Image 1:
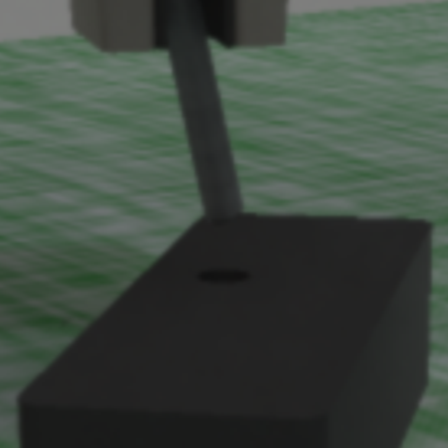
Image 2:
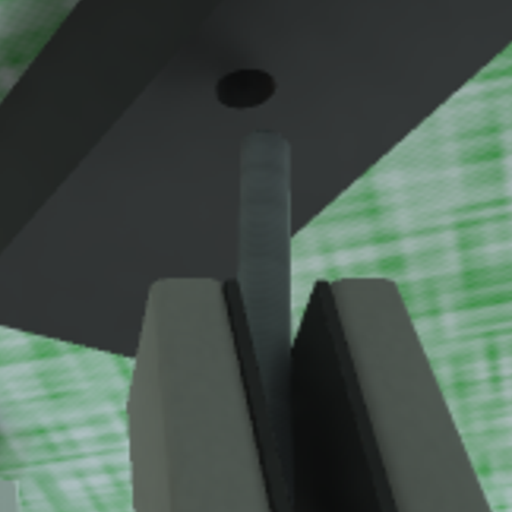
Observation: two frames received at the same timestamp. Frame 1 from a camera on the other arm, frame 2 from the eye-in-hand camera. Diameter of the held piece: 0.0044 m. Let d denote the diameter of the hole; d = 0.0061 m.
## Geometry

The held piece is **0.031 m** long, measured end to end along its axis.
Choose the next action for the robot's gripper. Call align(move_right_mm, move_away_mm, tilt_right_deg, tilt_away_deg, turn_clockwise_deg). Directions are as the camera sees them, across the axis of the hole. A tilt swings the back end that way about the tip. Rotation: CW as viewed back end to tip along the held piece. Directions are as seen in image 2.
align(-0.5, 0.3, 14, 0, 0)
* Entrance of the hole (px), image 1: x=223, y=276
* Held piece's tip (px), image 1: x=225, y=218
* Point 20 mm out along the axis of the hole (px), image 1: x=221, y=87
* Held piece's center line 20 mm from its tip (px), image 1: x=185, y=36
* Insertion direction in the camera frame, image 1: [0.01, 0.93, 0.37]
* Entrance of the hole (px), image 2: x=245, y=88
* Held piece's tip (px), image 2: x=264, y=138
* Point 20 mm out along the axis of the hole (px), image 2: x=298, y=281
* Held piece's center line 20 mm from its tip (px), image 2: x=263, y=354
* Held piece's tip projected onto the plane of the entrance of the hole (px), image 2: x=250, y=86
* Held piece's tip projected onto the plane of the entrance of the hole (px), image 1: x=226, y=274
